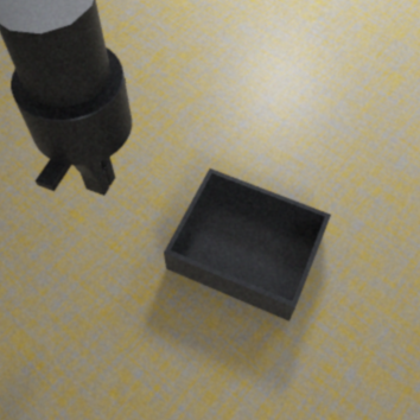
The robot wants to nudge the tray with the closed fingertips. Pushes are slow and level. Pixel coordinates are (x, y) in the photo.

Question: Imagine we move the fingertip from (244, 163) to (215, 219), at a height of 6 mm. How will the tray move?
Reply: It slides, and turns counterclockwise by about 25° (seen from above).
